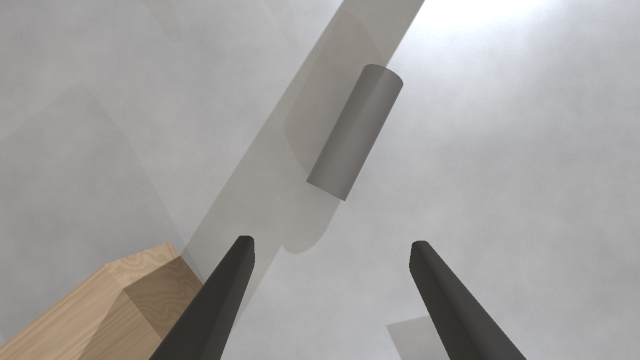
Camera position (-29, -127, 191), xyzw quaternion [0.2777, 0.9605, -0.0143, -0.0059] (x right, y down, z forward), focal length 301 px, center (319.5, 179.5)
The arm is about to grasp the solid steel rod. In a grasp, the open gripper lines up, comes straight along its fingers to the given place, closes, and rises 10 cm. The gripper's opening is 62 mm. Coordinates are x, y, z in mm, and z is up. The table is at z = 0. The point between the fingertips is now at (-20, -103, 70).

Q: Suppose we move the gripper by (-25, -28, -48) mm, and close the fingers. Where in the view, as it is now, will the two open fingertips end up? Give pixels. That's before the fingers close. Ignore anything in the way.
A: (283, 166) and (394, 170)

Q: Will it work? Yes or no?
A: No

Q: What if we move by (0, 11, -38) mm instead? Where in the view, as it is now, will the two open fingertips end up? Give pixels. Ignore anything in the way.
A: (281, 253) and (399, 257)

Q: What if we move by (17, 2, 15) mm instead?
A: (206, 291) and (385, 296)

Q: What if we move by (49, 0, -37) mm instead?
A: (190, 286) and (309, 290)

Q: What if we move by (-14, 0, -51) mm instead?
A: (293, 219) and (403, 222)

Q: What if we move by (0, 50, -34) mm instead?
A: (320, 320) and (443, 323)

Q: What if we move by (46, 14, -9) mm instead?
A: (184, 333) and (330, 337)

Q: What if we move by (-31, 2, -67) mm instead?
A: (321, 205) and (421, 208)
